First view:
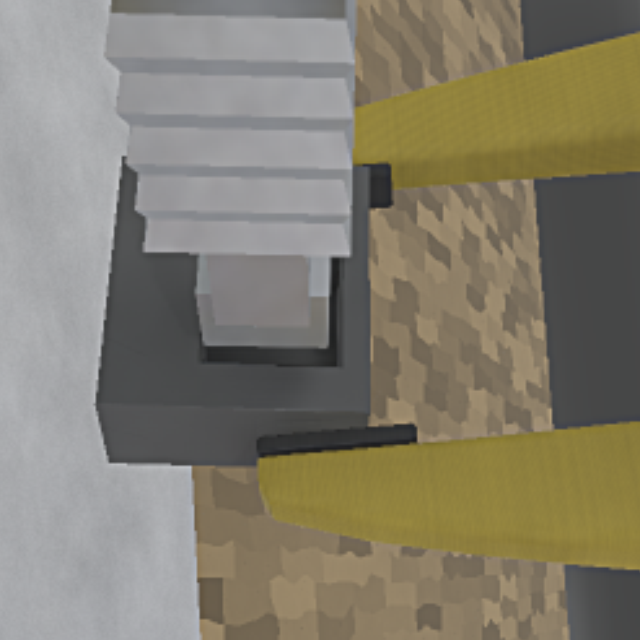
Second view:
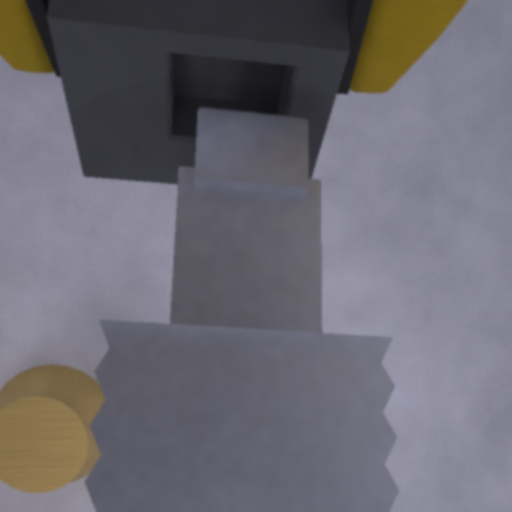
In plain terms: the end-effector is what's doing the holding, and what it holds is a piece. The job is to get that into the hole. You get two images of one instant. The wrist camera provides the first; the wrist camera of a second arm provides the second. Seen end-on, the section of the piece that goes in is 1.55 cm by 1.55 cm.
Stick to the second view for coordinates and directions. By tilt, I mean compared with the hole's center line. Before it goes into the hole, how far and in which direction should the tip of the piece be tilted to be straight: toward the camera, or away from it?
2° away from the camera

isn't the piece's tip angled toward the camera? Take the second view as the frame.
yes

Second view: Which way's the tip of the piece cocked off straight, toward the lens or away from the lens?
Toward

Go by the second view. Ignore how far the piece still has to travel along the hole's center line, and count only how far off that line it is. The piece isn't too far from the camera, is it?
Yes, it is.

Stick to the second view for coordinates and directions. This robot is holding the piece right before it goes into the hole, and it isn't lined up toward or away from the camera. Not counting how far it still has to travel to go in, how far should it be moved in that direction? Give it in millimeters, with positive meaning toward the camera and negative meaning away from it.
+1 mm

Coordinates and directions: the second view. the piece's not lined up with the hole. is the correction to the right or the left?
to the left
